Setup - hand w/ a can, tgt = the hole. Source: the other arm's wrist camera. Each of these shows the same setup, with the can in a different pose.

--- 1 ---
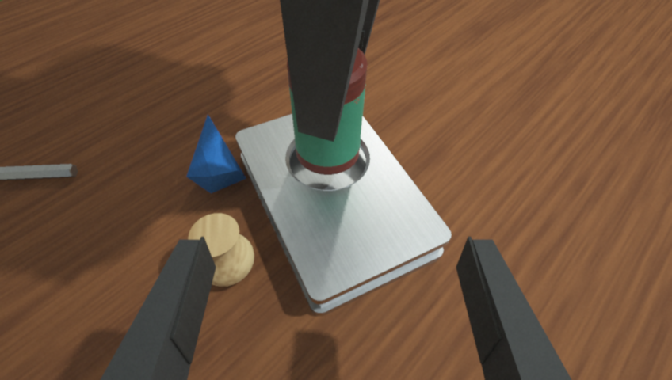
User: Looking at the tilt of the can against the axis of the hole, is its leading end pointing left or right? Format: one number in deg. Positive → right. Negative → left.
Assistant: 0
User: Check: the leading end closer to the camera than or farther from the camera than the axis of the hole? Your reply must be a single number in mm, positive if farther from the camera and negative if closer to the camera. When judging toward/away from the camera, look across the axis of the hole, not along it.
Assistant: 0.0

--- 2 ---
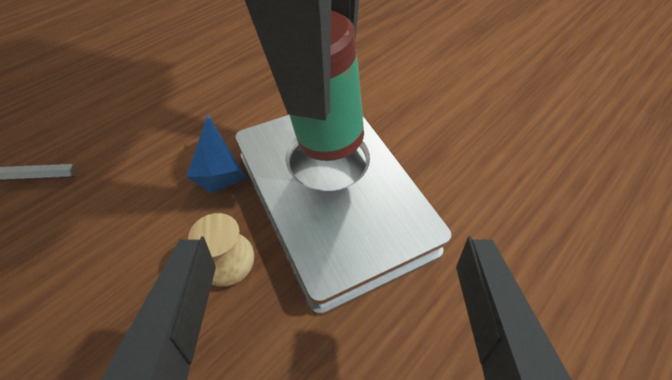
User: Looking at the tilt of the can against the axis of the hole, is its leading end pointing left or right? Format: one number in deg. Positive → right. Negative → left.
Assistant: +8
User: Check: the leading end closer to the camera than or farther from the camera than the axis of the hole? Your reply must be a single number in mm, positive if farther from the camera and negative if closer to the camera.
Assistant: -2.8

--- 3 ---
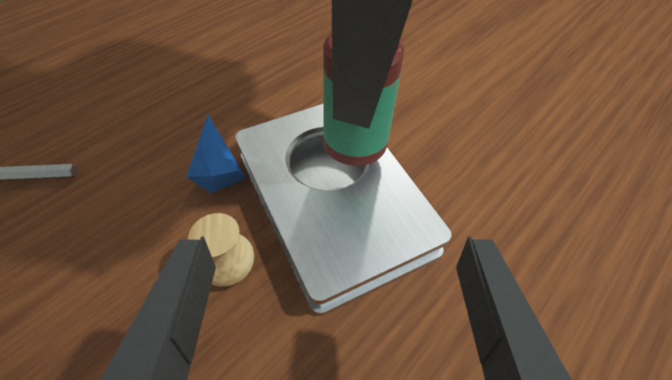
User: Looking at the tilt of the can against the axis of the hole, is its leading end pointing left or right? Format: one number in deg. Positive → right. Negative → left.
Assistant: -1
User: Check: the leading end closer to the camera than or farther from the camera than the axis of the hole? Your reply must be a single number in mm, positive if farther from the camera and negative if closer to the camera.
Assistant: +1.6

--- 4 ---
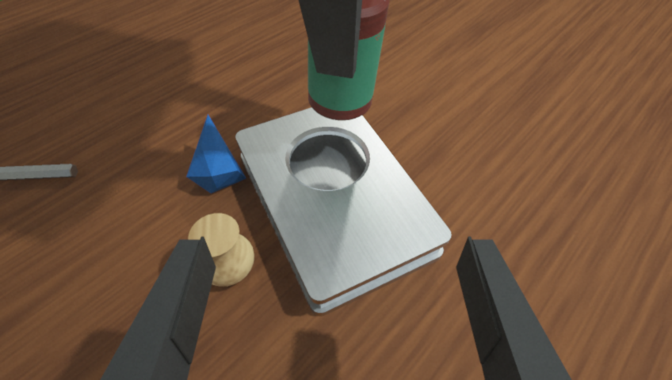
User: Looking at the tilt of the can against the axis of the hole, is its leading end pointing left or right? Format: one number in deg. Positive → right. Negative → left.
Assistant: -3
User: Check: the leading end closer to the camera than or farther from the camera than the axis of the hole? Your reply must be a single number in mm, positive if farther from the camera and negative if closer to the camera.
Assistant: +18.3

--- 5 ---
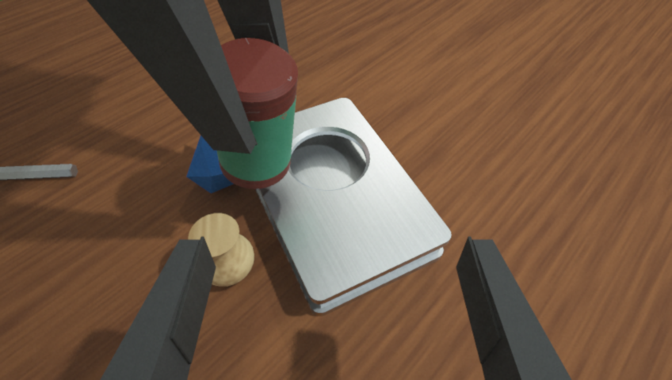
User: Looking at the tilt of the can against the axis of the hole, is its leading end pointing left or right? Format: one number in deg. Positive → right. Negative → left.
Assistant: -7
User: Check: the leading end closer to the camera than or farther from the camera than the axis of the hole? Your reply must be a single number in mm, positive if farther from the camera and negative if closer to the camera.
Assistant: -10.3

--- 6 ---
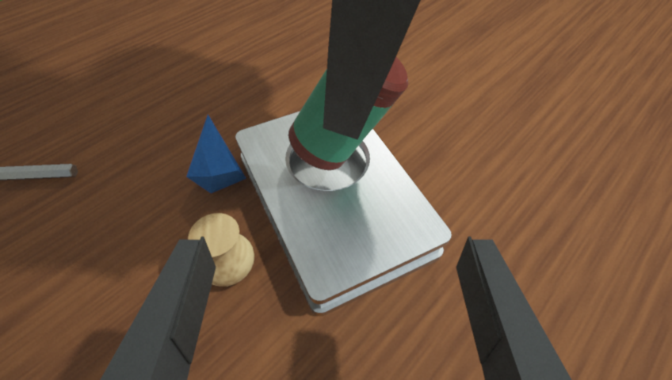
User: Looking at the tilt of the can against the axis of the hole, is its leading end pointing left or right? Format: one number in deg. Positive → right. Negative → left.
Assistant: -29

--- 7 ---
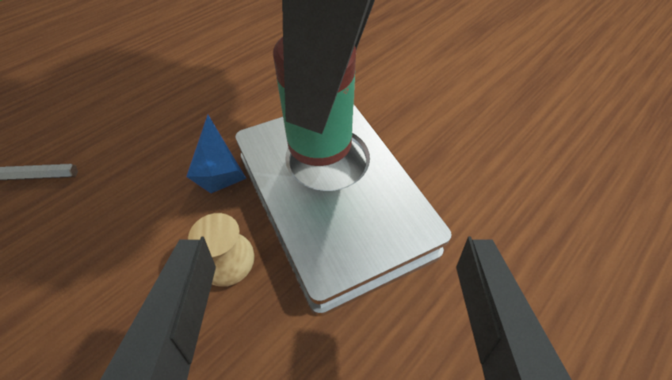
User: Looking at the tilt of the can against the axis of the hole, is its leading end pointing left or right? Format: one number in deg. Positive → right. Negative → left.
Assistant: +1
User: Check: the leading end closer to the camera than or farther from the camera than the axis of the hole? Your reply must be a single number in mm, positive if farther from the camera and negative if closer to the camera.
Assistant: +1.3

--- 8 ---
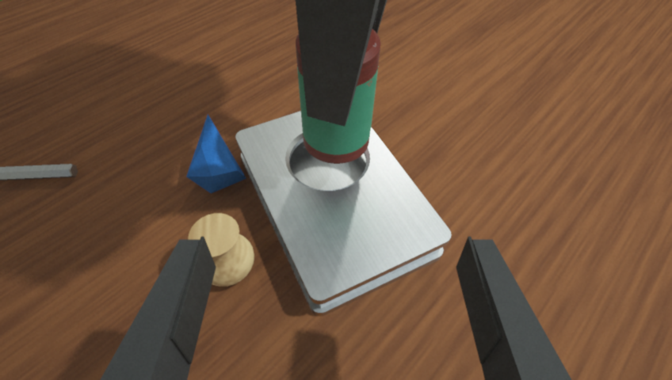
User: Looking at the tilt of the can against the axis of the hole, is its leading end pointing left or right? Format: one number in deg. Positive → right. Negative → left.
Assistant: 0
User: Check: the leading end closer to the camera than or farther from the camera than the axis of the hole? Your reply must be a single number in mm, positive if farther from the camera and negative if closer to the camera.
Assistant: -1.2
